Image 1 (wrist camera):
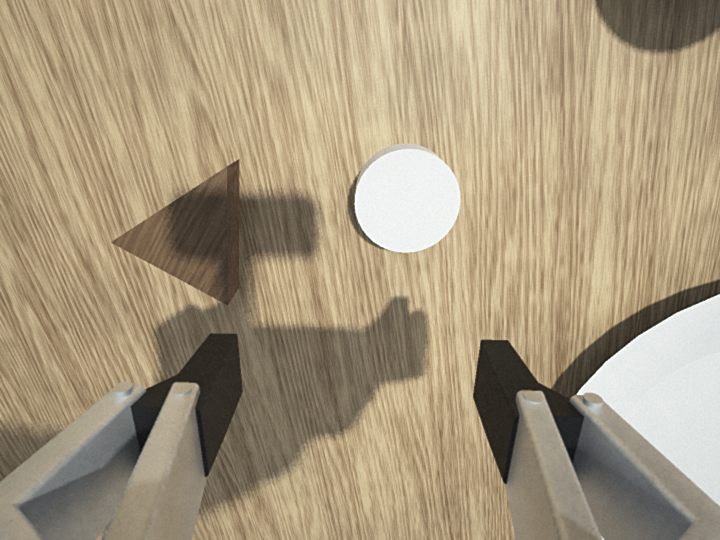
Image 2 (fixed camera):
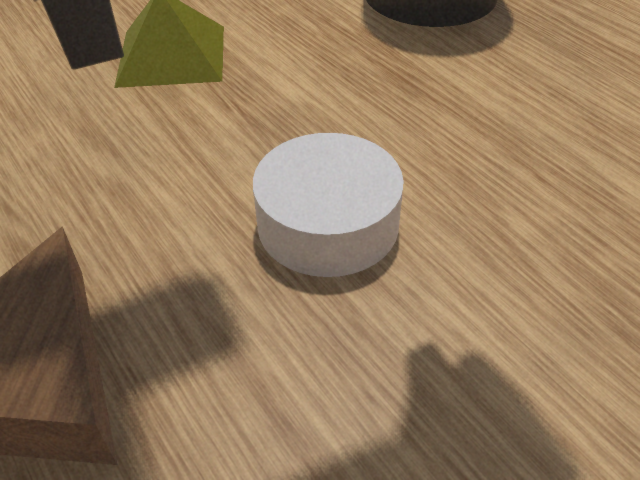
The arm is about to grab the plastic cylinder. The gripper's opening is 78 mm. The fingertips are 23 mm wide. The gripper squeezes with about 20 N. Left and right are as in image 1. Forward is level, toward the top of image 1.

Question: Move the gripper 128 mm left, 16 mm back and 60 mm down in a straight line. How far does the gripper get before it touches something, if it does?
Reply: All the way
